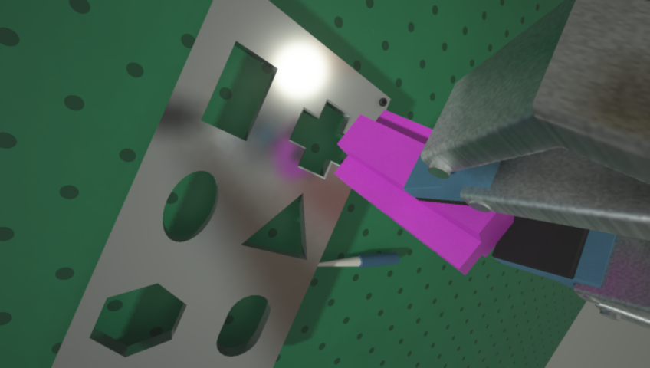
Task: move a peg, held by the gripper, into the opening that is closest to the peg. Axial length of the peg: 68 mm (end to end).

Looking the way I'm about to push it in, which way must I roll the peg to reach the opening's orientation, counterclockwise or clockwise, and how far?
Counterclockwise, 10°.
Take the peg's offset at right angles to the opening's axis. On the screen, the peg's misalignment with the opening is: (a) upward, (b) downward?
(b) downward
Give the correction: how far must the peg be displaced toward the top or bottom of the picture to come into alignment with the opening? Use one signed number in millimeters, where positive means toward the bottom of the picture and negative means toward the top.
-1.9 mm
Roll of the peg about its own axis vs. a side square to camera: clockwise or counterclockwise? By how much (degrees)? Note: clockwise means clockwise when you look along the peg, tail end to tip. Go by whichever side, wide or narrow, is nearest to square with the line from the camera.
12 degrees clockwise
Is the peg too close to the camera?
No.
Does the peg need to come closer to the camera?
Yes.
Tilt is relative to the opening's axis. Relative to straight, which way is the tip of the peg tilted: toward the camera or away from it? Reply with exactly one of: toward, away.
toward
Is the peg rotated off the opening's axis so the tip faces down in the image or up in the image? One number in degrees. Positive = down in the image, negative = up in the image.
-17
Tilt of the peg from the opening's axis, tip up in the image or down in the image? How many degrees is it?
17 degrees up
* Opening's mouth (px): (326, 140)
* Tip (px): (366, 150)
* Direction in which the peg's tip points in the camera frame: [-0.58, -0.49, 0.65]
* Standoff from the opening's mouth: 30.9 mm
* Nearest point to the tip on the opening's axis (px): (355, 144)
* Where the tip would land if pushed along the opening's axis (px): (335, 145)
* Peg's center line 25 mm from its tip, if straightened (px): (401, 156)
